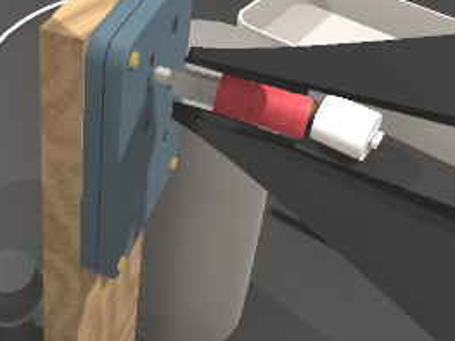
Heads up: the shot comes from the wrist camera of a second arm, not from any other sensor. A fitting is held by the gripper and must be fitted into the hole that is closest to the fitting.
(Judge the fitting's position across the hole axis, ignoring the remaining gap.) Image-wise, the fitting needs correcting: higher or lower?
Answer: Higher
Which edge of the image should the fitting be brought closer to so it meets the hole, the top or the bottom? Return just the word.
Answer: top
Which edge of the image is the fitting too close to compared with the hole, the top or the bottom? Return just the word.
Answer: bottom
